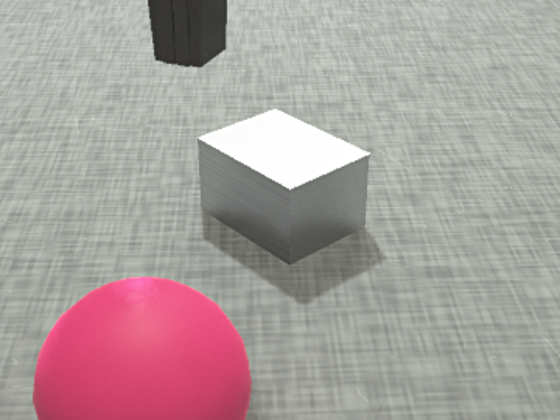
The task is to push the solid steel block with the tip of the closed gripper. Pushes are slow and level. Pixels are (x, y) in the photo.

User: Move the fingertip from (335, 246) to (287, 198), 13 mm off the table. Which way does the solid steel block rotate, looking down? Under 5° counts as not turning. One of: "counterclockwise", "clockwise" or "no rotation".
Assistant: no rotation
